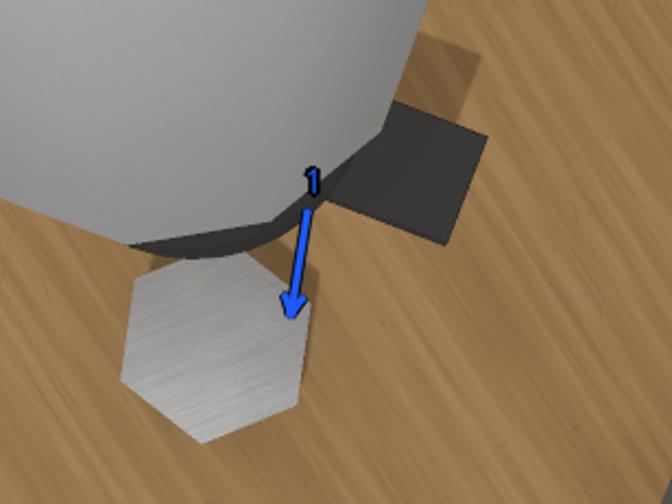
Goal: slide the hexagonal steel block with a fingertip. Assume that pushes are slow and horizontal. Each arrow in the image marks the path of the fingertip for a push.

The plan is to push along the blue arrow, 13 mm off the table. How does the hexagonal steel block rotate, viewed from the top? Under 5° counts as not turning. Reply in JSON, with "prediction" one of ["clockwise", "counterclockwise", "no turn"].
{"prediction": "clockwise"}
